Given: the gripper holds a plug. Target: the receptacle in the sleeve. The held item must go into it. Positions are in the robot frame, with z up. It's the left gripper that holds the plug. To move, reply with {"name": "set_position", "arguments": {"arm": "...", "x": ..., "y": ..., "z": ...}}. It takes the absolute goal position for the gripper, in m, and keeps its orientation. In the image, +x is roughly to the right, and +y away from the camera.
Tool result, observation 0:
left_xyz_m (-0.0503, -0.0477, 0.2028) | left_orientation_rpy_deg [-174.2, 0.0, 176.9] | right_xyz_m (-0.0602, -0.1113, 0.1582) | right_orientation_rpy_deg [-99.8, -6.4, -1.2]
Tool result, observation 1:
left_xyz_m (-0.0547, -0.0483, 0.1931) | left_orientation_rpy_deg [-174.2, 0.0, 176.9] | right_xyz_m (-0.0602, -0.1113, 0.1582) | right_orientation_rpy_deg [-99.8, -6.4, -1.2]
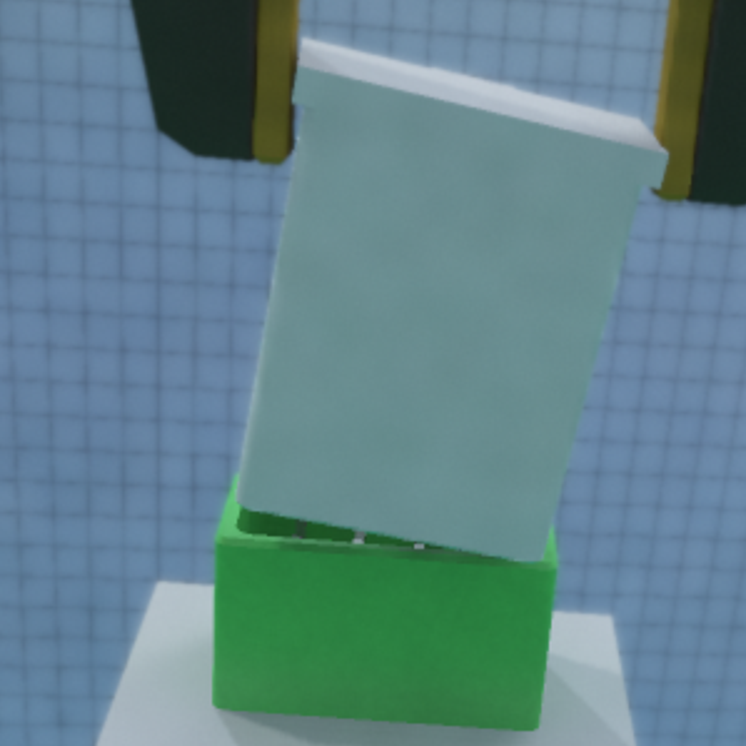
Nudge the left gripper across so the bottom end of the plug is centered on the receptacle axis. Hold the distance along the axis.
{"name": "set_position", "arguments": {"arm": "left", "x": -0.0543, "y": -0.0419, "z": 0.1931}}

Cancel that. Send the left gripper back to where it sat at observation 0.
{"name": "set_position", "arguments": {"arm": "left", "x": -0.0503, "y": -0.0477, "z": 0.2028}}

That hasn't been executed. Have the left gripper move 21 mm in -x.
{"name": "set_position", "arguments": {"arm": "left", "x": -0.0757, "y": -0.0483, "z": 0.1931}}
